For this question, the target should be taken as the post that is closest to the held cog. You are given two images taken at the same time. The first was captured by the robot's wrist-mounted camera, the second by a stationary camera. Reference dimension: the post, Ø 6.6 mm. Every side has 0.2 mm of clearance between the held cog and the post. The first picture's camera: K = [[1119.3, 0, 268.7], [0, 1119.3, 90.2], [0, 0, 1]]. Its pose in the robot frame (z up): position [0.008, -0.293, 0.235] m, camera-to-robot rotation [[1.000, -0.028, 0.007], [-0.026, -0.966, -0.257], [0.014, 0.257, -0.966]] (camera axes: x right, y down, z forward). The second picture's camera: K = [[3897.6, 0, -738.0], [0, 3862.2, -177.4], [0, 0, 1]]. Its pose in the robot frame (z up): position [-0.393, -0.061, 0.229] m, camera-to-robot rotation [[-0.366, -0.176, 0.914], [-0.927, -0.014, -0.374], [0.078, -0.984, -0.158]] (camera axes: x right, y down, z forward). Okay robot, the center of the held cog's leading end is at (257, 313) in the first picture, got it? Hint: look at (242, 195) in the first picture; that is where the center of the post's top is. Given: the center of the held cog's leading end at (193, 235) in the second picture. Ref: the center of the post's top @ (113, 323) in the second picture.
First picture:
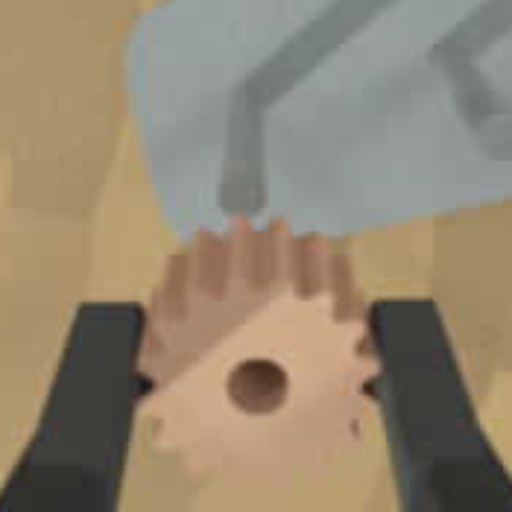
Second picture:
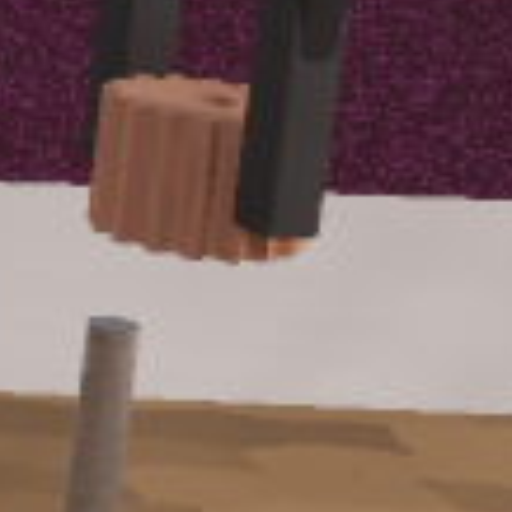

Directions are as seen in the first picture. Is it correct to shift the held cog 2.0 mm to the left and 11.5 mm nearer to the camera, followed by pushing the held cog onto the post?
Yes. It's already straight, so go ahead.
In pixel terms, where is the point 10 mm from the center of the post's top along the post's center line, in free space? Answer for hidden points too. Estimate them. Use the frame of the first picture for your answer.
(241, 223)
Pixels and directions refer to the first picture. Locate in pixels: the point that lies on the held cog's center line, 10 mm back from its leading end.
(257, 352)
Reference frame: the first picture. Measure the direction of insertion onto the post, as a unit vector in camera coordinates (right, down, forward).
[-0.01, -0.26, 0.97]
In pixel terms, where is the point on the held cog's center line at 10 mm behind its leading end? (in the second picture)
(203, 159)
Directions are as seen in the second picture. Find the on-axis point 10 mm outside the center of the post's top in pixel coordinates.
(122, 247)
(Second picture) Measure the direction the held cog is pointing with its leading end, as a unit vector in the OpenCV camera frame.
[-0.08, 0.98, 0.16]
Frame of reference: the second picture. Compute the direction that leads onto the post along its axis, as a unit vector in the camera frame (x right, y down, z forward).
[-0.08, 0.98, 0.16]
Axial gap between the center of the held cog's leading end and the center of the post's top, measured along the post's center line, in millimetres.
10.8 mm
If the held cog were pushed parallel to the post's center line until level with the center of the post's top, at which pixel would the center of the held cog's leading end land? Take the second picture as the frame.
(184, 316)
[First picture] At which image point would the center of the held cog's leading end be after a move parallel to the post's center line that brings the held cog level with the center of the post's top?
(257, 276)
